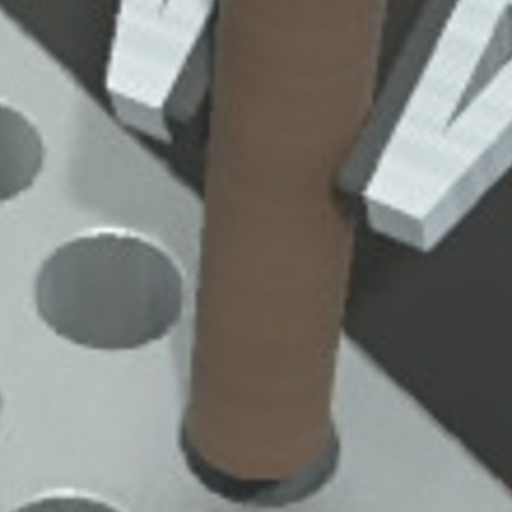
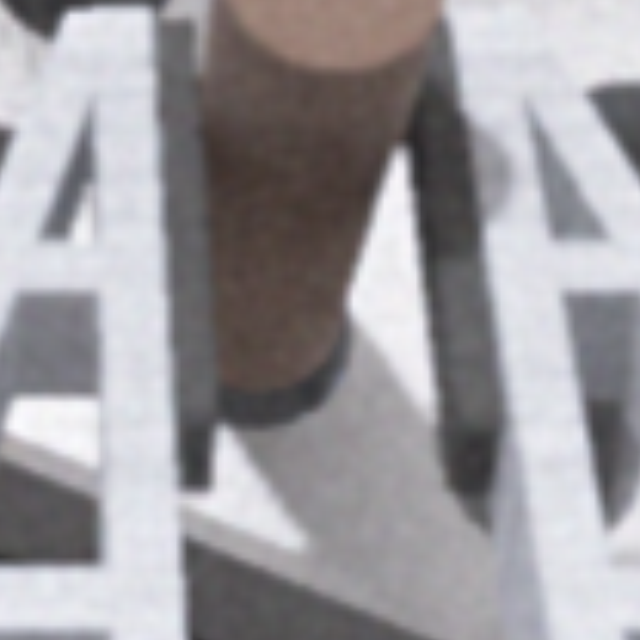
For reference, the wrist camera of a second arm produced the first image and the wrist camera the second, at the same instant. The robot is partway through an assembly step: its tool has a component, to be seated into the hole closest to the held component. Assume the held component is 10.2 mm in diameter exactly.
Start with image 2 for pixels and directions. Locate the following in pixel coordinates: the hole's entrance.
[249, 327]
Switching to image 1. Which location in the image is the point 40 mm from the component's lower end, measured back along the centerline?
[297, 38]
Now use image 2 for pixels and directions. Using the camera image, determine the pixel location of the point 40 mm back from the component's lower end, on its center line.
[314, 44]
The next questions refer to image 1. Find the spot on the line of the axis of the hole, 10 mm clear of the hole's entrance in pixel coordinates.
[269, 354]
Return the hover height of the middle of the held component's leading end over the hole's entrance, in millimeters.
3 mm
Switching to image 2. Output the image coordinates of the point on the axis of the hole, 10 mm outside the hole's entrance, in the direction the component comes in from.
[261, 274]
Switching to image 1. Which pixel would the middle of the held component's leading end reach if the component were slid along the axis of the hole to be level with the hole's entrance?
[254, 444]
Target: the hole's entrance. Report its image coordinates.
[260, 439]
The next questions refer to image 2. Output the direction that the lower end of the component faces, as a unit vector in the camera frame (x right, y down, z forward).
[0.00, 0.45, 0.89]
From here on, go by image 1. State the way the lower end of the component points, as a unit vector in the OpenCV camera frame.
[0.02, 0.68, 0.73]
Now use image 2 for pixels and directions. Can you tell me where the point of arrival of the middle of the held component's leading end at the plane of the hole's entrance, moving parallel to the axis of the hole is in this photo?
[251, 316]
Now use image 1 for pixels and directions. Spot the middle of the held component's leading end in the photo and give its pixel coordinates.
[256, 422]
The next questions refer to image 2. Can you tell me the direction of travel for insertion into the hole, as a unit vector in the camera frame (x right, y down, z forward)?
[0.00, 0.45, 0.89]
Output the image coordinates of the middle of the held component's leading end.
[254, 302]
